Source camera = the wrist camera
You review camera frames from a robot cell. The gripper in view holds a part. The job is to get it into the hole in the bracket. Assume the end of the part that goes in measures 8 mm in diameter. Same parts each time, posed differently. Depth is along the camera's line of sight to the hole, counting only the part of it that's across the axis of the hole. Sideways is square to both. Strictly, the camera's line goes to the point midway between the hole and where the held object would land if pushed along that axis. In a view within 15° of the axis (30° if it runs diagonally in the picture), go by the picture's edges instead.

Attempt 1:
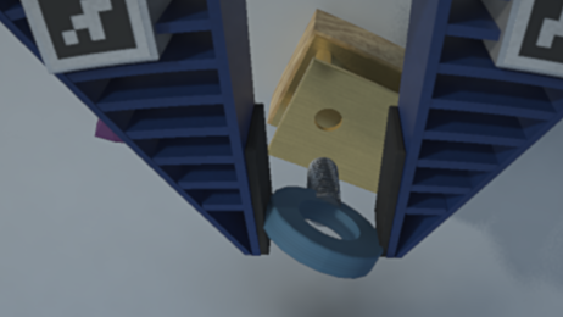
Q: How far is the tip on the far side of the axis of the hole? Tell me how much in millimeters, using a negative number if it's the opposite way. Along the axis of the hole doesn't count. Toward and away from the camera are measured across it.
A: -3
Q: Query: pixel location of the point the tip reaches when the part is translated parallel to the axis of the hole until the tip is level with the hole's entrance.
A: (324,112)
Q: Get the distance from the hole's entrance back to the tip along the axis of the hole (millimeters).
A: 28 mm

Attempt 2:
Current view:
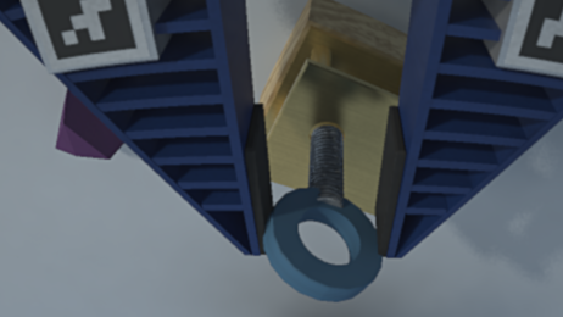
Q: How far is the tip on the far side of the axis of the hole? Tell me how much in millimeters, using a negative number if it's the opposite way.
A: 0
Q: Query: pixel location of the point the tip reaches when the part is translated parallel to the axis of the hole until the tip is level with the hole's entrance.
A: (327,136)
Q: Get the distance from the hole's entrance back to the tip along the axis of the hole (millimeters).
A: 0 mm

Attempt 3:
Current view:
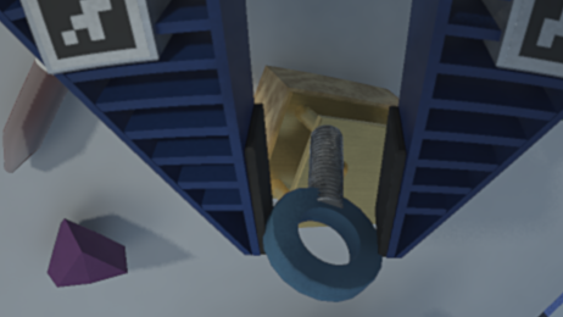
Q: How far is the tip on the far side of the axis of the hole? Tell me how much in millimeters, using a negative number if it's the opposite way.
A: -26
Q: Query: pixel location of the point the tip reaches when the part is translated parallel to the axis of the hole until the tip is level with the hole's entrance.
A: (301,114)
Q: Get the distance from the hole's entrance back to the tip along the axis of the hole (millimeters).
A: 13 mm

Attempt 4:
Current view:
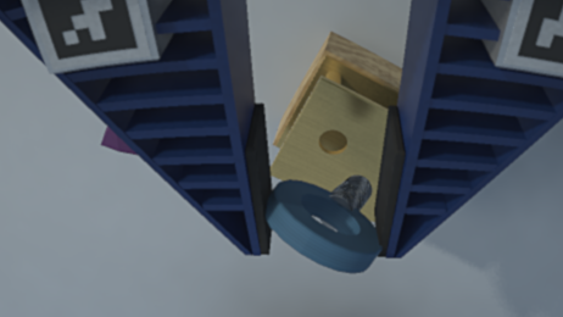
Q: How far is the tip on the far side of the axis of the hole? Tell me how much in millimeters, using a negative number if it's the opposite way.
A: 0
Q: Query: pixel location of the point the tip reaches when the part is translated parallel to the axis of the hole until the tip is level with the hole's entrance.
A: (360,145)
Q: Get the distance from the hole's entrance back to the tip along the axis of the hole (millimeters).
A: 22 mm

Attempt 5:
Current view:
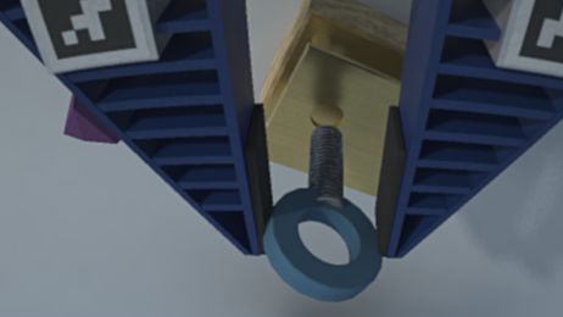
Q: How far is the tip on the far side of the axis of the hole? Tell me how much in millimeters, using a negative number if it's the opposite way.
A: 0
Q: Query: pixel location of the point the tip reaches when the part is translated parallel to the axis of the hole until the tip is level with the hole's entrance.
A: (327,117)
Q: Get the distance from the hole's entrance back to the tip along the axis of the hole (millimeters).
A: 8 mm

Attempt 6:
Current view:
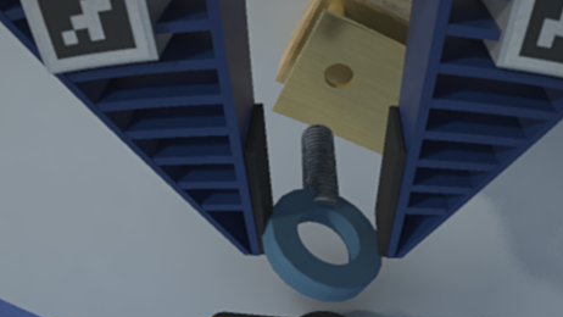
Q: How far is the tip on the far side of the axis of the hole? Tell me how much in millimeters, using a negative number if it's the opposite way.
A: 0
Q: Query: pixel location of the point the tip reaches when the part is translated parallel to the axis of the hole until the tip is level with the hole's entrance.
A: (324,74)
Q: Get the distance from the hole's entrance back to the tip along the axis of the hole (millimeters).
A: 29 mm

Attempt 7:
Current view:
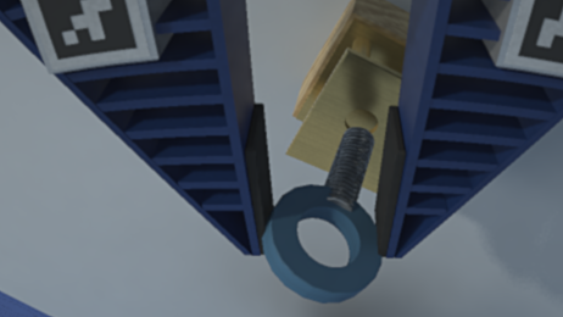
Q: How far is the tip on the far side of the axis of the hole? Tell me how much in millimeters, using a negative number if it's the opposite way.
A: -1
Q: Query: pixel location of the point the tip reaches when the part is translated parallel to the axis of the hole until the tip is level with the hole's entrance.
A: (361,118)
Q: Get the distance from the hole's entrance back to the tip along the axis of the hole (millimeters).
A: 8 mm

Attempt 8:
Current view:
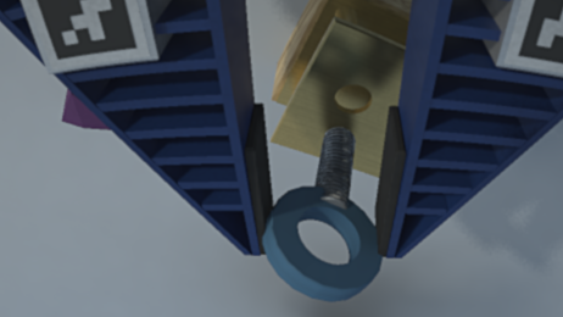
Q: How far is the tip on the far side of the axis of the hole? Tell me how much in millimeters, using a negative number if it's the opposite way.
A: 11
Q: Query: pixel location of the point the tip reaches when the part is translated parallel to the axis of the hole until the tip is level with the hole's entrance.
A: (339,134)
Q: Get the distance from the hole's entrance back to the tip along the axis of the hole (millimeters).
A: 2 mm
